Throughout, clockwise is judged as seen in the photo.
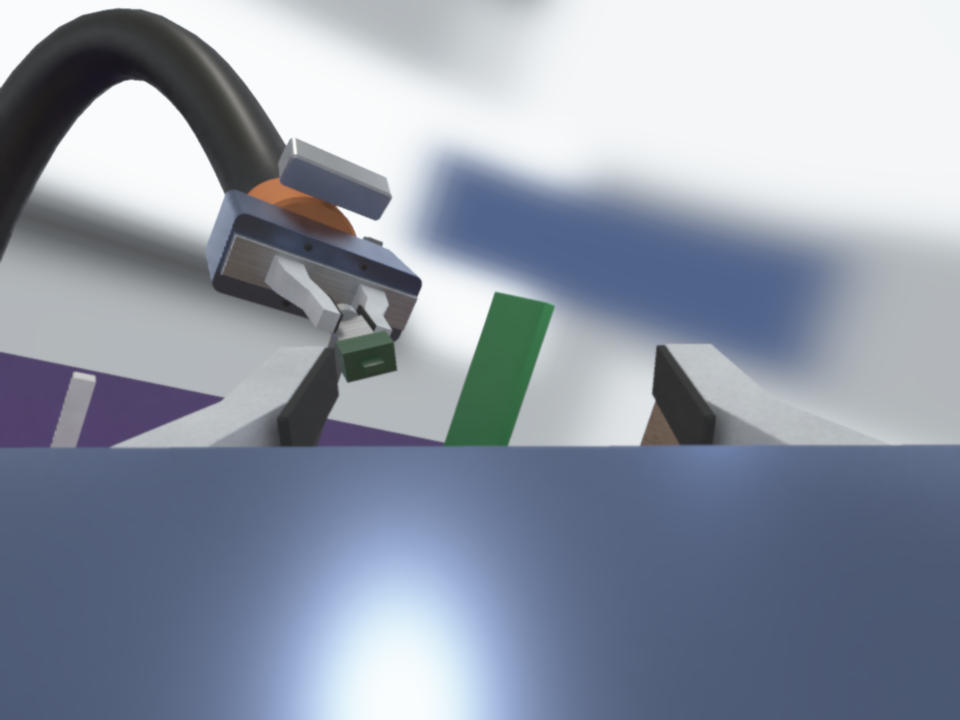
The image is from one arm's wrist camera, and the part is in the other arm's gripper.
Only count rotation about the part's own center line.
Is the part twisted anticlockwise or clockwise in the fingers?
Anticlockwise

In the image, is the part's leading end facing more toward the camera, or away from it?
Toward
